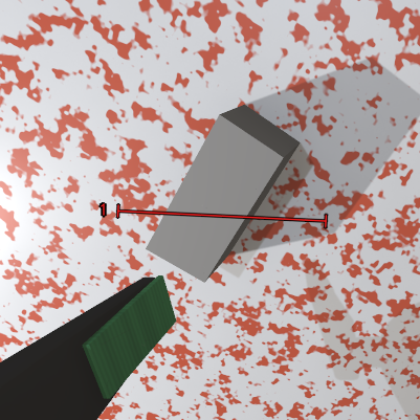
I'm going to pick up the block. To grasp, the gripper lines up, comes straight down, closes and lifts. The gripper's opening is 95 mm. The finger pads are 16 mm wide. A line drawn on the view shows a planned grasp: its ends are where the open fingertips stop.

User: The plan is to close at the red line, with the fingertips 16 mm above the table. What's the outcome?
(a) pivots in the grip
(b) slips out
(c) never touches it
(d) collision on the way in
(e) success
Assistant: e
